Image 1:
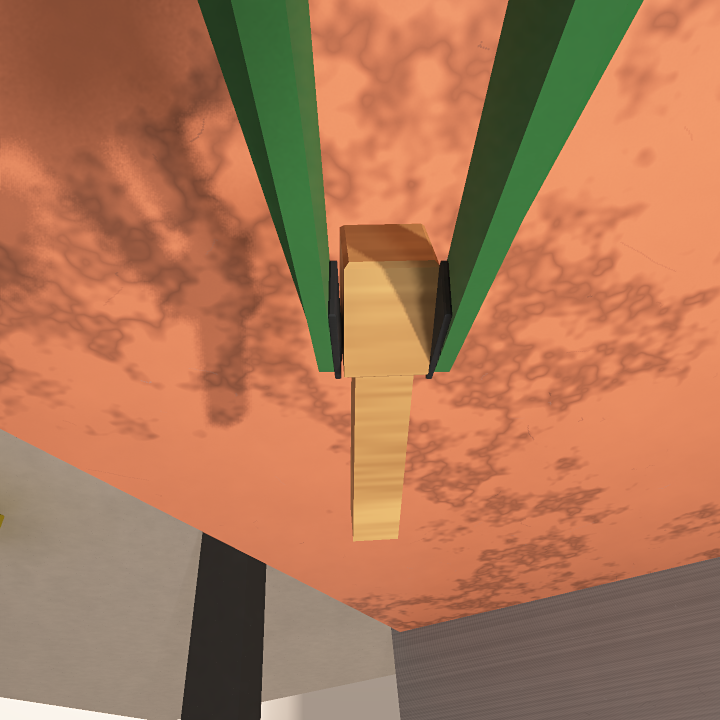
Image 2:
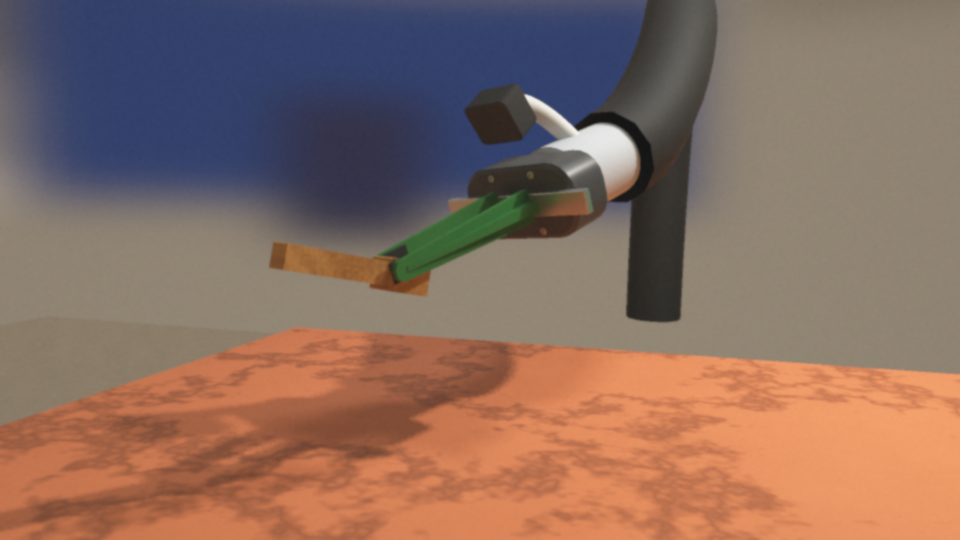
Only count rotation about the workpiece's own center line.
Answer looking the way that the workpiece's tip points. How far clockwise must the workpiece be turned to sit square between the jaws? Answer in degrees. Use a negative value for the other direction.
4

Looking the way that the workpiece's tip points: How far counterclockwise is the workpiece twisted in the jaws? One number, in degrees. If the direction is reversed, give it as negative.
4

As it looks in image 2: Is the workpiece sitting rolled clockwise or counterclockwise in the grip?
clockwise
